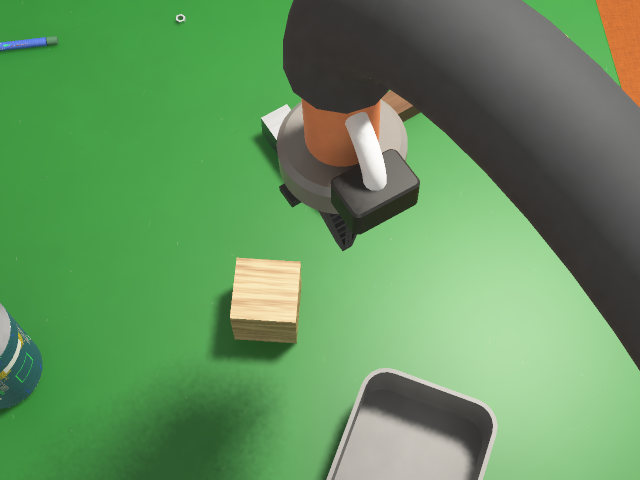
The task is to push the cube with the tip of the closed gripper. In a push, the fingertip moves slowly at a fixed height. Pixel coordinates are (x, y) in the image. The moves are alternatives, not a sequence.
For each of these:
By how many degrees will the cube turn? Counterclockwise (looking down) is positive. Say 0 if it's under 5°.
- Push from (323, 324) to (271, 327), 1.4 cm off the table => -42
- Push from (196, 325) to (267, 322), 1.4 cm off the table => 36
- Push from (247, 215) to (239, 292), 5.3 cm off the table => 38
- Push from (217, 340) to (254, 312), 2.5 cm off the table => 0
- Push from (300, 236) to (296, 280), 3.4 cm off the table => -16
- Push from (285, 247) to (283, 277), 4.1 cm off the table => -10
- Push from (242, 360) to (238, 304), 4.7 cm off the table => -27
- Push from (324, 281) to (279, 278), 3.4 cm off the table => 31
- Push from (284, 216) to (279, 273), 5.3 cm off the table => -9
